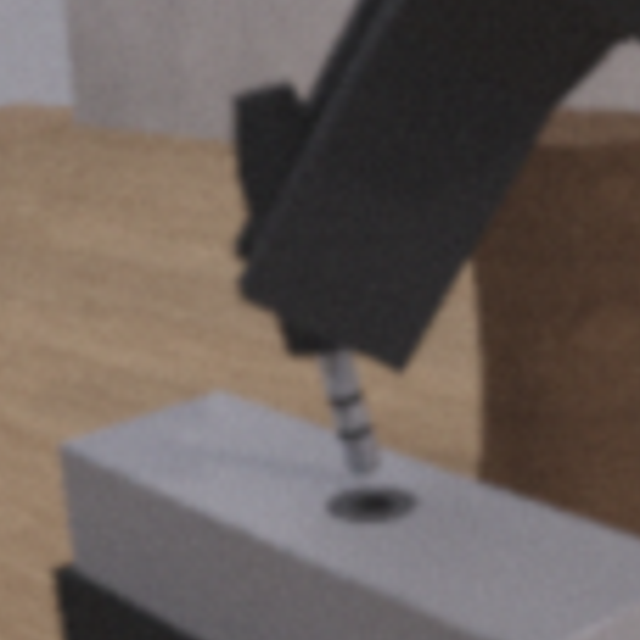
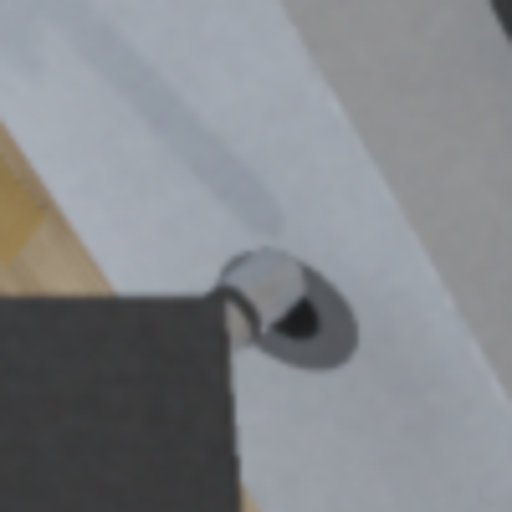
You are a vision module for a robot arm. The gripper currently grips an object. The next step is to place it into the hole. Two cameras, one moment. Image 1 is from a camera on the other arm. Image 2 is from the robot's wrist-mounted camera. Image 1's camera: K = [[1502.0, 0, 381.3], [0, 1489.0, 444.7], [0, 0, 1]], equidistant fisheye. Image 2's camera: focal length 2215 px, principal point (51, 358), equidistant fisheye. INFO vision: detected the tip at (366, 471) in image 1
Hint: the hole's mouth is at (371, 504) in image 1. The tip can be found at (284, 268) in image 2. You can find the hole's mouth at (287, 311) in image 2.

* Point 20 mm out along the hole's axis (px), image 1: (361, 303)
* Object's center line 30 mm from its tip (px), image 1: (286, 180)
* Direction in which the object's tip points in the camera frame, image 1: [0.24, 0.90, 0.36]
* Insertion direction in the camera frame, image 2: [0.51, -0.66, 0.55]
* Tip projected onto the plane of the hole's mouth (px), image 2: (296, 252)
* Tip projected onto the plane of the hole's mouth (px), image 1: (366, 484)
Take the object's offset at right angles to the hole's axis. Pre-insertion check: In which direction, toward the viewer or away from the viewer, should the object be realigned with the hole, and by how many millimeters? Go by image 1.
Toward the viewer, 4.9 mm
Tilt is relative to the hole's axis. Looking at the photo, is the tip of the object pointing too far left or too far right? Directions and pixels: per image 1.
It's pointing too far right.
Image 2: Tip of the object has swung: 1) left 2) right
2
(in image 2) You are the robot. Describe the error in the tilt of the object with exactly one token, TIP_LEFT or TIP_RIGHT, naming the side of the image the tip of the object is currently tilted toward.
TIP_RIGHT
